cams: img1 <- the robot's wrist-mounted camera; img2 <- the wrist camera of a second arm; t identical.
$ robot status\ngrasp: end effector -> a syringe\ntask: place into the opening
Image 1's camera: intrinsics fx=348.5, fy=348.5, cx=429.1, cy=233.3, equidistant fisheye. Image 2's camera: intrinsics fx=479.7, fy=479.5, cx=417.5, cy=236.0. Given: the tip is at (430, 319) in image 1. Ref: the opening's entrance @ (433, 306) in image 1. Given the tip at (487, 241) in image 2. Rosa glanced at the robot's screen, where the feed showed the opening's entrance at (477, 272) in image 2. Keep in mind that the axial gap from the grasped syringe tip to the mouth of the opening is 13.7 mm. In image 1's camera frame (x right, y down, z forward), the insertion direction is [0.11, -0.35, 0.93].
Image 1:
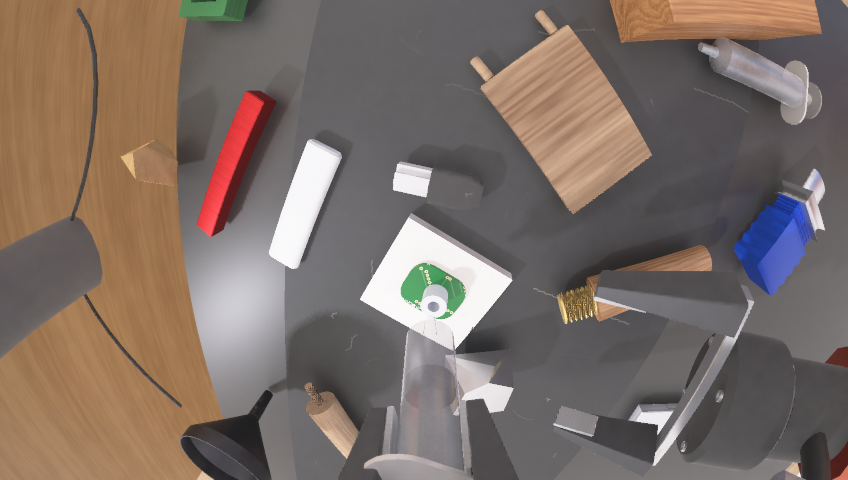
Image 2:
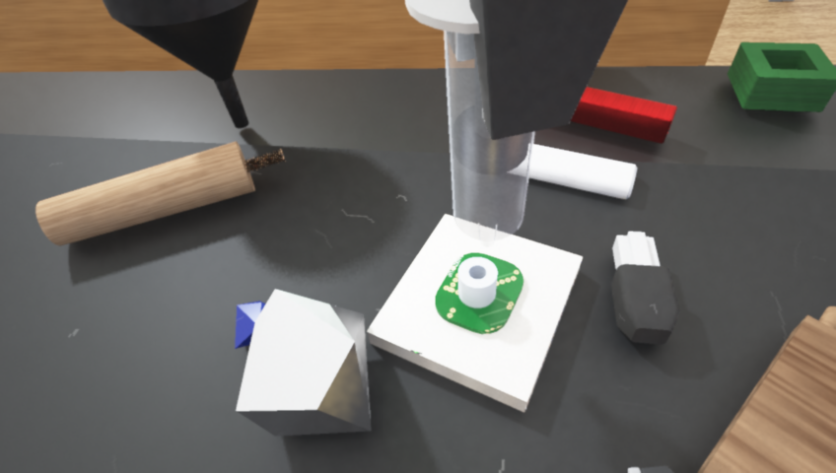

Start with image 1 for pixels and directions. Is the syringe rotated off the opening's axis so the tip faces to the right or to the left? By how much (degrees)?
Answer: 6.6° left

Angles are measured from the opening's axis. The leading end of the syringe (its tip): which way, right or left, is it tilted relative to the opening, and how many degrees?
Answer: Left, 6.6°

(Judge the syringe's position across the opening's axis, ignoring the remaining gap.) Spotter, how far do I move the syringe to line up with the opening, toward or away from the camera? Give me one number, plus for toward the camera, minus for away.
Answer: -2 mm

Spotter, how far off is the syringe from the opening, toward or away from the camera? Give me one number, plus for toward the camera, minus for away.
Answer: +2 mm

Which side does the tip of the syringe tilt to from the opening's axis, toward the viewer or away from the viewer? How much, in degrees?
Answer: 0.5° toward

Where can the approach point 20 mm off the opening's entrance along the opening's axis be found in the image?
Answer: (428, 333)

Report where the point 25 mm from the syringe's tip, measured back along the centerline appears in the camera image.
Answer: (430, 360)

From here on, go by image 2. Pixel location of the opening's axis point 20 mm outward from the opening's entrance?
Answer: (479, 226)

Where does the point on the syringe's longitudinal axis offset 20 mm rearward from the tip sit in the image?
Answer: (489, 194)

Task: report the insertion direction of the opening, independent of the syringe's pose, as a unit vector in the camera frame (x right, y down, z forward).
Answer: [0.07, 0.68, 0.73]

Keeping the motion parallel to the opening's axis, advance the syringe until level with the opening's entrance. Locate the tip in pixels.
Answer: (485, 271)

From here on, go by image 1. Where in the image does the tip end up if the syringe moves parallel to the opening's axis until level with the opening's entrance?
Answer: (433, 302)

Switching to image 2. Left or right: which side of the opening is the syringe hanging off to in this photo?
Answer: right

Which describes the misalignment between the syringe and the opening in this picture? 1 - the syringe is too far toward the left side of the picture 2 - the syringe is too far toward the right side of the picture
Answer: 2
